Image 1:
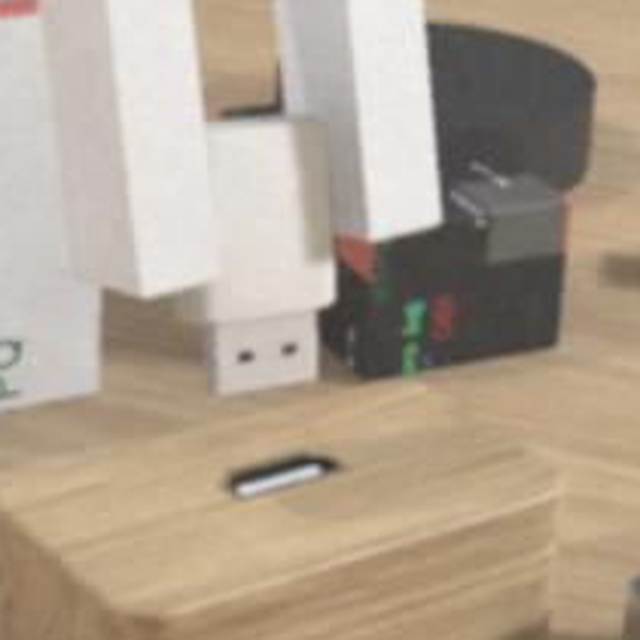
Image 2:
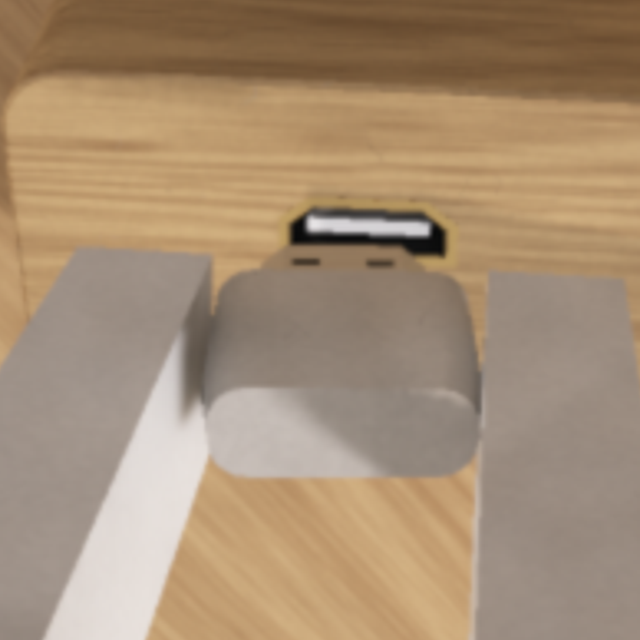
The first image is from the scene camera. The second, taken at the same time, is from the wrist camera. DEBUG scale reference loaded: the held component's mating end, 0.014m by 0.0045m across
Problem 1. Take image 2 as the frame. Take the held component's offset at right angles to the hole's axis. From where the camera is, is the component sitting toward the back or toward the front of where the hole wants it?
front
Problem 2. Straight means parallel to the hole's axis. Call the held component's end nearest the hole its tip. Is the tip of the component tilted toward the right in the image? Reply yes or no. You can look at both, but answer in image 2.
no
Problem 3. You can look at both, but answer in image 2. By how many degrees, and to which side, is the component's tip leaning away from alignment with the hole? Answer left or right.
2.8 degrees, left
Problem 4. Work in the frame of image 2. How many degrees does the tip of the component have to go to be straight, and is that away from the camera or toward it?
13.8°, toward the camera
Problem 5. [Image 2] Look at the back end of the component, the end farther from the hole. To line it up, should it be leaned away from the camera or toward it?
Away
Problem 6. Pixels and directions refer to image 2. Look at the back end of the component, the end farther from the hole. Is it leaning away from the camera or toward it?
Toward it
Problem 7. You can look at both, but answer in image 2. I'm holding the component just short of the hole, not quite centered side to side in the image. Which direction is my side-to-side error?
Leftward.
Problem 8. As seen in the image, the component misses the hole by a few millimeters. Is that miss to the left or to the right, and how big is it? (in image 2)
To the left, 1.8 mm
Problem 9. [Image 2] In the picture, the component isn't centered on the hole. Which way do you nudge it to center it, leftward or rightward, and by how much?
Rightward, 1.8 mm
